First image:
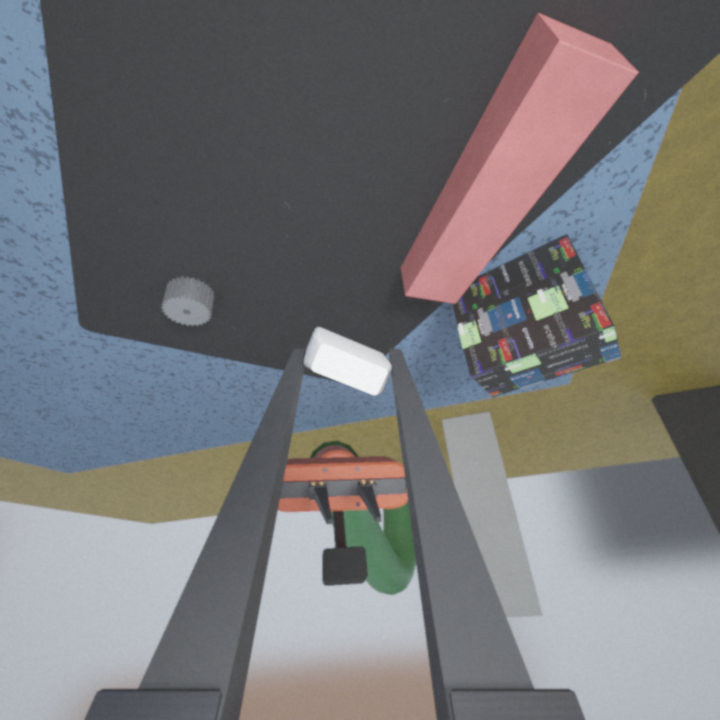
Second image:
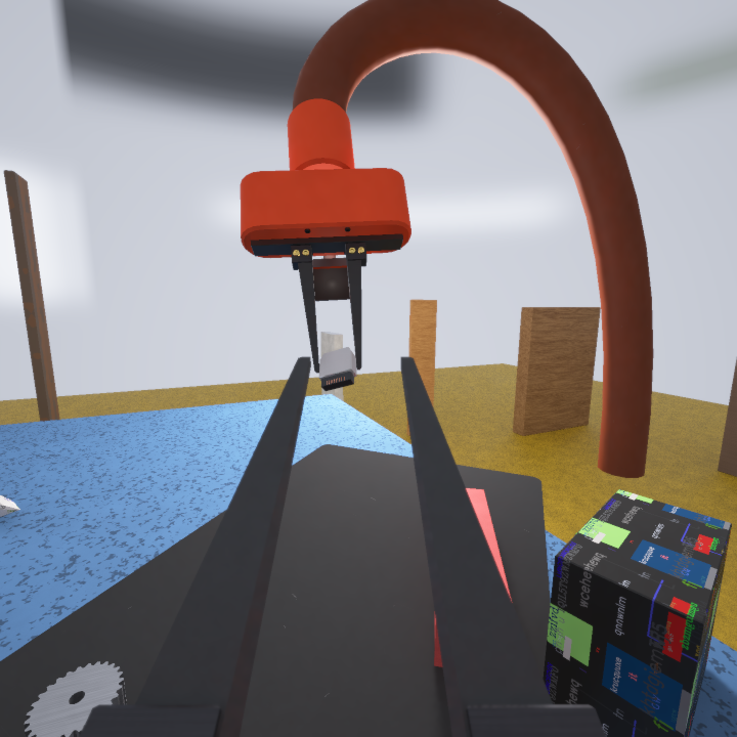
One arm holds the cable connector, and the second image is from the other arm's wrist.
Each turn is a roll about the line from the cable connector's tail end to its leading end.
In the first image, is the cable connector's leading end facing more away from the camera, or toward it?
away

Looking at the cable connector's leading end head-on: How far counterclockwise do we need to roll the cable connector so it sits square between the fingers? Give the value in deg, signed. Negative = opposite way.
-24
